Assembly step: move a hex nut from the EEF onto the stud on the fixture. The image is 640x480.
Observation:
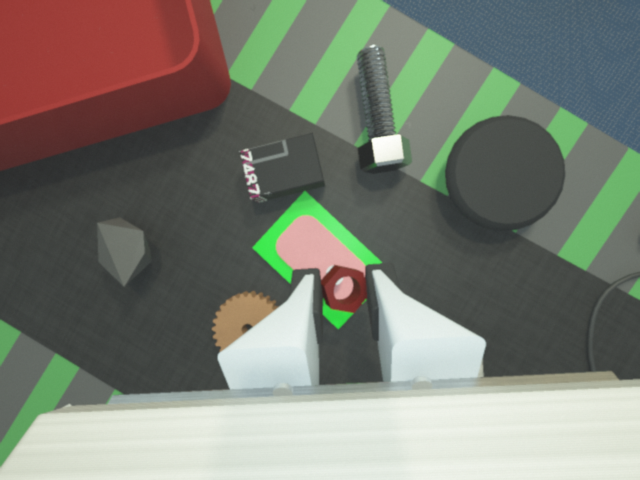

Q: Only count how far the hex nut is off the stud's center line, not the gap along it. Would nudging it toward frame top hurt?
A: Yes
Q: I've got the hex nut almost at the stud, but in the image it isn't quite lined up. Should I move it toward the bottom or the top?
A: bottom
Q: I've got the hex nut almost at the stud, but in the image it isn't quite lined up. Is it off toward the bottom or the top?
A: top
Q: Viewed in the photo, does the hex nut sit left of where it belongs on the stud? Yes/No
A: No
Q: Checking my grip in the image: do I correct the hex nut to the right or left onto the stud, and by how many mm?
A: Left, 3.2 mm
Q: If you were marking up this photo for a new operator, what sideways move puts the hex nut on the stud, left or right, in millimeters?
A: Left, 3.2 mm
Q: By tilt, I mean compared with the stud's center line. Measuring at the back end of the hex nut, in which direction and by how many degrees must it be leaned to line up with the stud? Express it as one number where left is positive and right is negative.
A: +18°
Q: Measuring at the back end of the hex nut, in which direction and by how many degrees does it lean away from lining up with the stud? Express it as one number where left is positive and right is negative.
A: -18°
